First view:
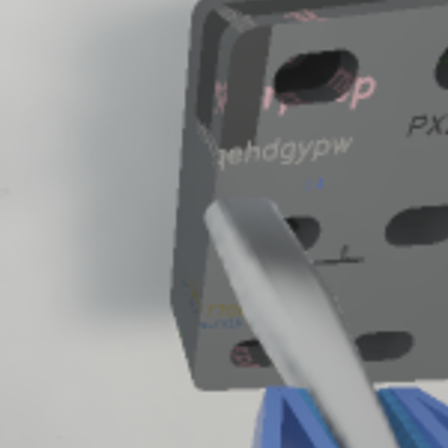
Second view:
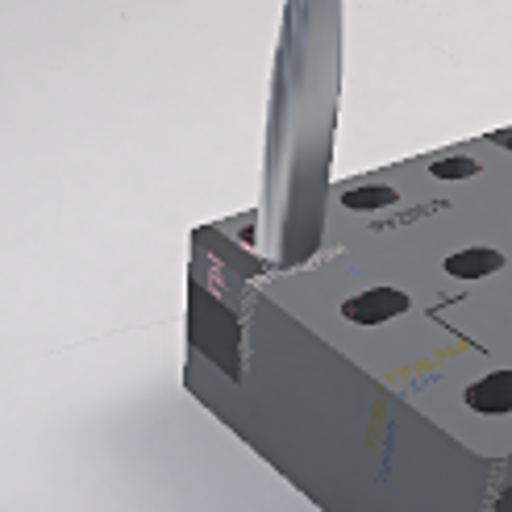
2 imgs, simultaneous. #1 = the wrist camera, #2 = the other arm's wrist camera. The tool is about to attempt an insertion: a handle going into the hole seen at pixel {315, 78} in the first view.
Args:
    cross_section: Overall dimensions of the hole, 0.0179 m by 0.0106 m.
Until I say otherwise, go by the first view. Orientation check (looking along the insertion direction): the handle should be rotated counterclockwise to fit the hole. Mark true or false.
True

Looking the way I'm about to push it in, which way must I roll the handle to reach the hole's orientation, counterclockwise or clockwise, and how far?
Counterclockwise, 5°.

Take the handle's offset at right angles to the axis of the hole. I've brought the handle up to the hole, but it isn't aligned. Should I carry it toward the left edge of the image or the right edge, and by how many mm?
The right edge, 13 mm

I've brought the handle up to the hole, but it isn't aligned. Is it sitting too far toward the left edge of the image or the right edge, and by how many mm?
The left edge, 13 mm

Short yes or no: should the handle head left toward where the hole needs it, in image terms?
No

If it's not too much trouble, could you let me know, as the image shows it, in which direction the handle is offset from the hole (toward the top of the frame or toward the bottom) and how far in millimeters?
Toward the bottom of the frame, 26 mm

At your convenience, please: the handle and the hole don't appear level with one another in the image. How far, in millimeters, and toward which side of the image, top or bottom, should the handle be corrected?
Toward the top, 26 mm
